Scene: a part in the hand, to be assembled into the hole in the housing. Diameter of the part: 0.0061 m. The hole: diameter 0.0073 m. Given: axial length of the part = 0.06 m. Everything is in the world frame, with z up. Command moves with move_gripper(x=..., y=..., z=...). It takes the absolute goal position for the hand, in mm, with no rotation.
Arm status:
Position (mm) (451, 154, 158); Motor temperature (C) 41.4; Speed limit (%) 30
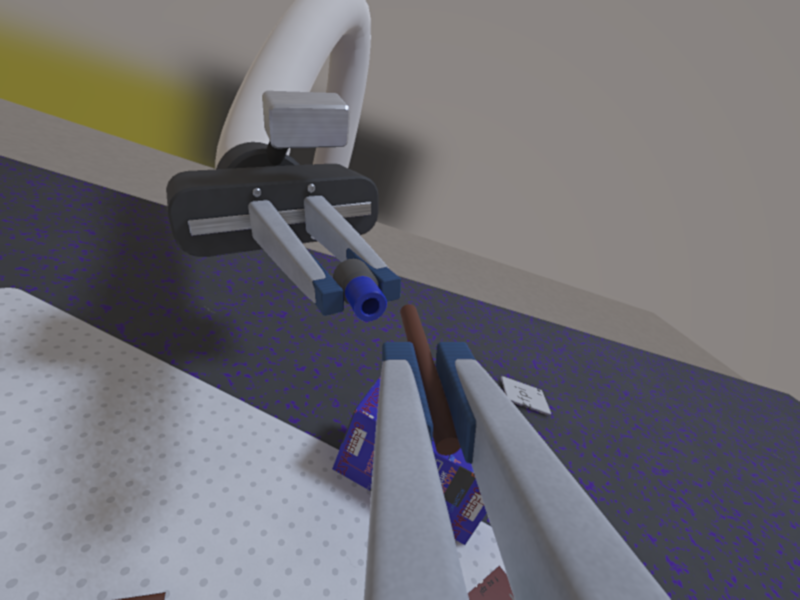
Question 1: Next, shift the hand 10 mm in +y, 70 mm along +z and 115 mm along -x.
move_gripper(x=336, y=164, z=228)
